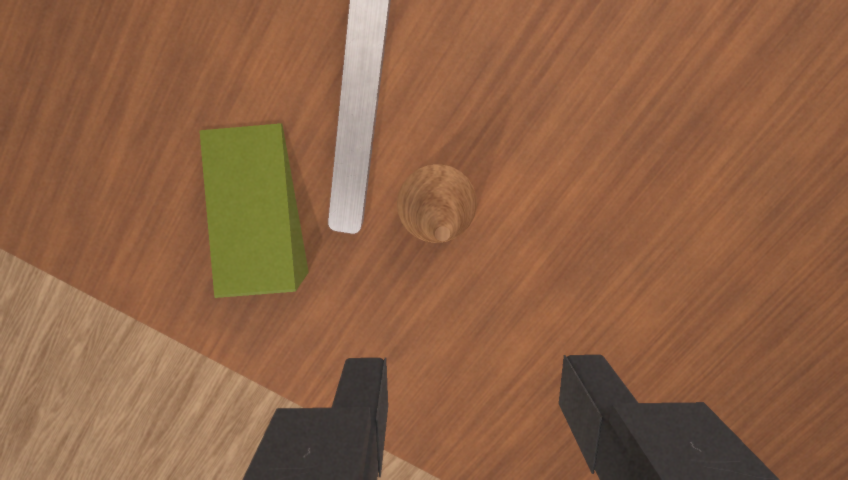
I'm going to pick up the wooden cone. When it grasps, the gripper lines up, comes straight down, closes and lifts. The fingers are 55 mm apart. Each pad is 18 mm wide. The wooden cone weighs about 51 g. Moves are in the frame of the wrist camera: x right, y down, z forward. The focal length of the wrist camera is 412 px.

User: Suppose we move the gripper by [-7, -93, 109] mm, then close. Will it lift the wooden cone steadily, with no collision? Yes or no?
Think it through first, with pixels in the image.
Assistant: Open fingertips: [391, 156] and [486, 155]
Their height above the table: 60 mm
Way in: clear.
Between the pads: nothing. They close 23 mm to the side of it.
Answer: No

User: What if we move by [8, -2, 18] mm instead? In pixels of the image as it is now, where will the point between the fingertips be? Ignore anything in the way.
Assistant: [489, 357]

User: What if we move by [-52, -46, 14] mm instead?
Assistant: [321, 236]

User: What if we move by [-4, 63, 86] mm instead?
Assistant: [446, 445]

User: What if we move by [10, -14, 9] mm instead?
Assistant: [499, 329]
